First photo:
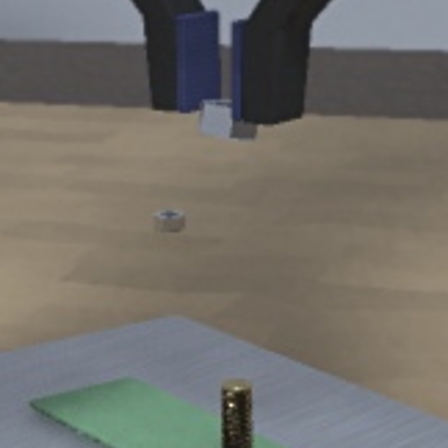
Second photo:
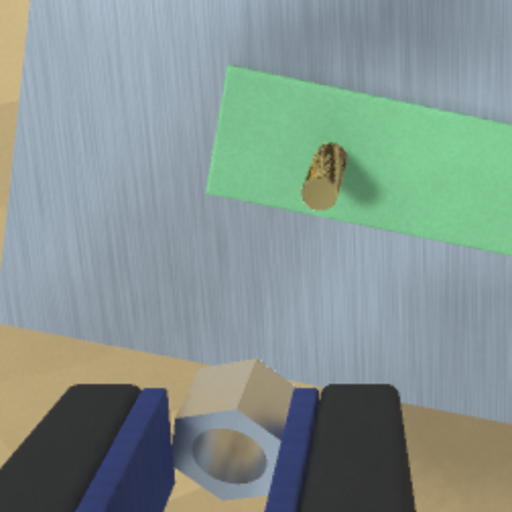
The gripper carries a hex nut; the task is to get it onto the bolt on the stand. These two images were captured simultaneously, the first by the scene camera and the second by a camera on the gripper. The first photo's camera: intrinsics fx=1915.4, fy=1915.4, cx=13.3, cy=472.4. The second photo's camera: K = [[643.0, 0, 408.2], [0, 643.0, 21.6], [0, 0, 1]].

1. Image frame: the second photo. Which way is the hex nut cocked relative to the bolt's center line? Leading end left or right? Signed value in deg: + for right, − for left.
+3

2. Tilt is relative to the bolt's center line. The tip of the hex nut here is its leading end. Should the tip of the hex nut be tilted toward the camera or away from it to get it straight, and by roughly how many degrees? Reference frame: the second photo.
Away from the camera, 11°

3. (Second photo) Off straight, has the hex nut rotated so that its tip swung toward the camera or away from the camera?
Toward the camera

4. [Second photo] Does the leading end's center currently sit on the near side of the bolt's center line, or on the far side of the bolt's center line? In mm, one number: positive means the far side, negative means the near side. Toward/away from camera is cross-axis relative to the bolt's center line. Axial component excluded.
-2.2

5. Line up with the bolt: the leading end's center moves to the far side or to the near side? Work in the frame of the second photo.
far side
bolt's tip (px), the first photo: [236, 383]
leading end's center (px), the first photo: [225, 134]
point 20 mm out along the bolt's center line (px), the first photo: [236, 276]
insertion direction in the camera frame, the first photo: [0.04, 0.93, 0.36]
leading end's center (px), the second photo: [250, 400]
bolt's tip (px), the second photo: [319, 194]
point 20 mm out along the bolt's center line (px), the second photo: [296, 264]
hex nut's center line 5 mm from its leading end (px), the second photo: [229, 455]
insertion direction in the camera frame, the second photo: [0.01, -0.18, 0.98]
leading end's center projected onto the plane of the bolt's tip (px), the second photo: [322, 181]
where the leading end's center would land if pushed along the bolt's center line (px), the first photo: [226, 385]
